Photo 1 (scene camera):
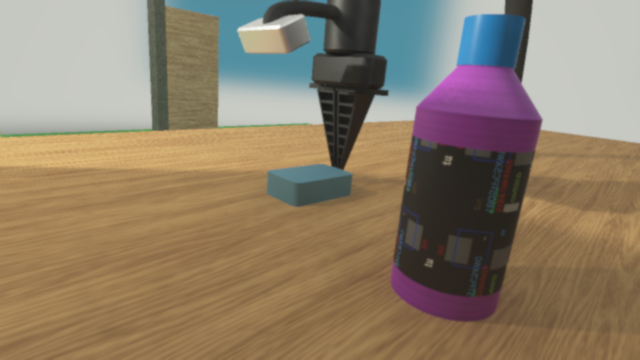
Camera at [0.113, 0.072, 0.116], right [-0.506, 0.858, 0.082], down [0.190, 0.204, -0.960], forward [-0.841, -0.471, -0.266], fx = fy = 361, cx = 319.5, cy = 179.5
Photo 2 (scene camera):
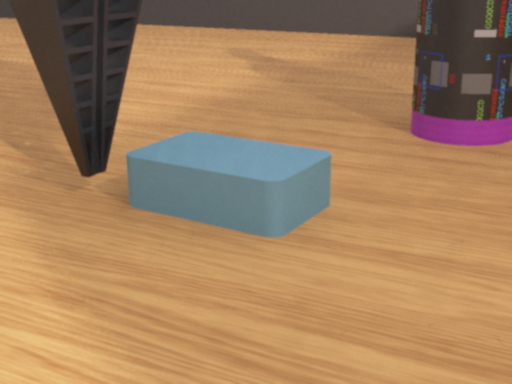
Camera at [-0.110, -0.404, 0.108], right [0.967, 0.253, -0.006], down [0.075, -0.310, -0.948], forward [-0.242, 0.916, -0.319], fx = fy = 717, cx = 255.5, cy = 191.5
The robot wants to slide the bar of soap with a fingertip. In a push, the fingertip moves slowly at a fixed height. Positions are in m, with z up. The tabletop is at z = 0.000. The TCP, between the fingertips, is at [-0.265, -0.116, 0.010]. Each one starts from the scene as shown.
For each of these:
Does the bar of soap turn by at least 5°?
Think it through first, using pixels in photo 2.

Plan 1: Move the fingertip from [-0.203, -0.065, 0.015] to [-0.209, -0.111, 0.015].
Center of mass: [229, 178]
Path: [250, 143] to [210, 168]
Looking along the push, its line passes 0.010 m right of the center of mass.
Pushing on the right turns it counterclockwise.
Answer: Yes

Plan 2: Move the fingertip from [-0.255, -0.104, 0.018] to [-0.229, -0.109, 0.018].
Center of mass: [229, 178]
Path: [121, 153] to [171, 159]
The line of the push goes through the center of mass.
That leaves almost no lever to turn it.
Answer: No
